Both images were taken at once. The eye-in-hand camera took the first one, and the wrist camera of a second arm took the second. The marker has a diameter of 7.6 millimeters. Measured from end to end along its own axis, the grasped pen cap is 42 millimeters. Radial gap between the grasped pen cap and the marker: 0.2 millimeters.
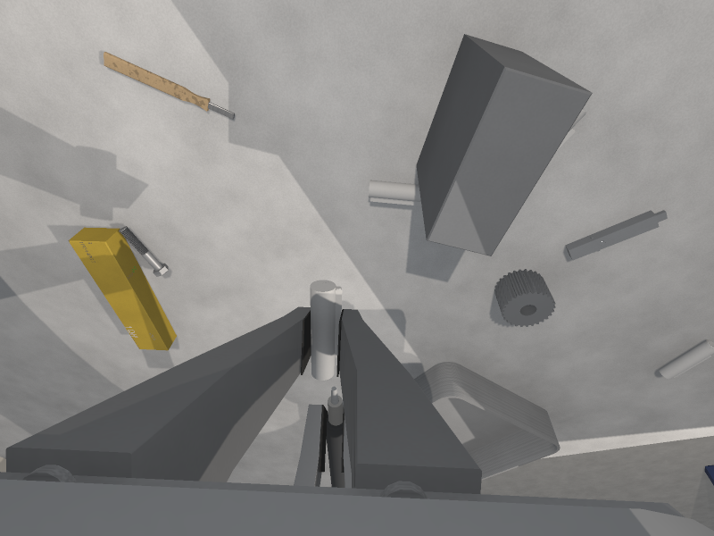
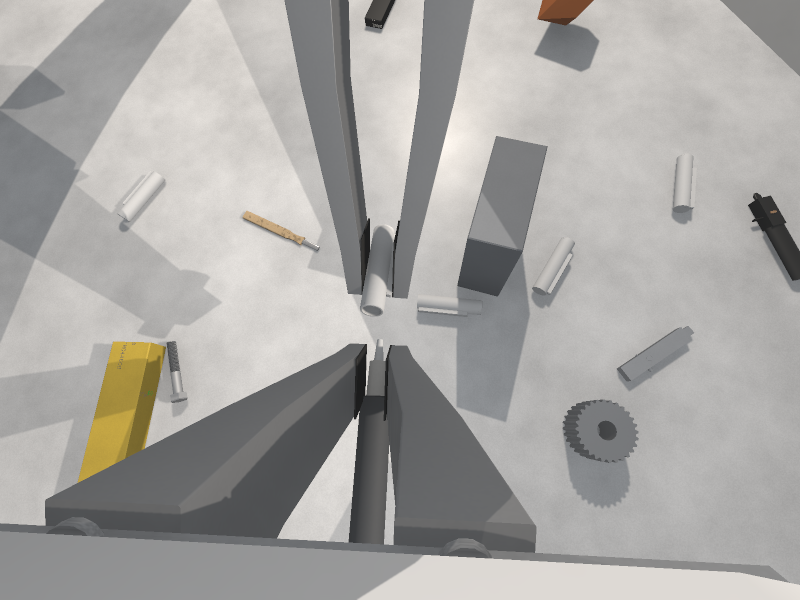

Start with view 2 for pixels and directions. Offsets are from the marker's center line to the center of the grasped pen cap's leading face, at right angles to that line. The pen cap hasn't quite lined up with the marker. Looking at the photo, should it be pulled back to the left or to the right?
It should be pulled back to the right.
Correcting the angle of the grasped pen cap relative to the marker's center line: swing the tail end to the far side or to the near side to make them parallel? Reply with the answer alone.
Near side
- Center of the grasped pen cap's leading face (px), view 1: (322, 372)
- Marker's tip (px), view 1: (333, 388)
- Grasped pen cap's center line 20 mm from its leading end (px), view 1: (322, 334)
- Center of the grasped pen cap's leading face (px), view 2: (371, 311)
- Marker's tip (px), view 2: (380, 339)
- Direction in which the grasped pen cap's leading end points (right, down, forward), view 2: [-0.10, 0.85, -0.52]
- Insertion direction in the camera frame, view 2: [-0.05, 0.92, -0.39]
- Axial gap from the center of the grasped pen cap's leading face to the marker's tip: 12 mm
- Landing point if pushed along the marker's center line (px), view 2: (369, 338)
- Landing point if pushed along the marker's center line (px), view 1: (324, 390)
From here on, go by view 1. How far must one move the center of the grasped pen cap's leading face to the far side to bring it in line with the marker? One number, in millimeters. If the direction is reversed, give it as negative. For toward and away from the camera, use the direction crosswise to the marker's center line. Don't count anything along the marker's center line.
0
